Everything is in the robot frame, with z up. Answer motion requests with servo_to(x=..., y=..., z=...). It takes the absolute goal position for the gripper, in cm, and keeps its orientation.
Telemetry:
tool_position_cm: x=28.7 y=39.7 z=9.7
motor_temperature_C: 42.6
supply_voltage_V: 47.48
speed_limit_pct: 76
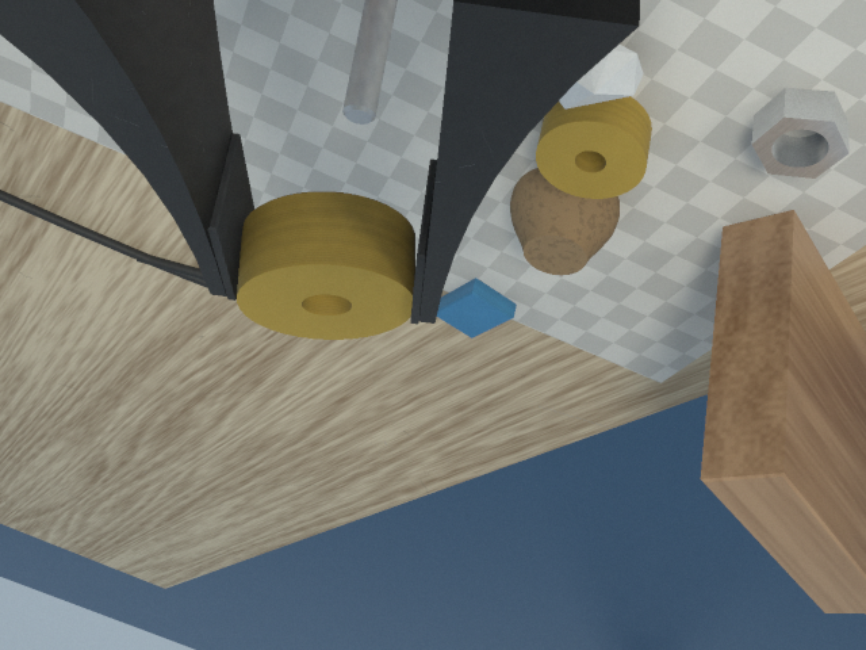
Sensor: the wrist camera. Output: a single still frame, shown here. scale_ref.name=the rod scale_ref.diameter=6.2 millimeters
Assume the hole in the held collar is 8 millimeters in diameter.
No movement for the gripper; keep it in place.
servo_to(x=28.7, y=39.7, z=9.7)
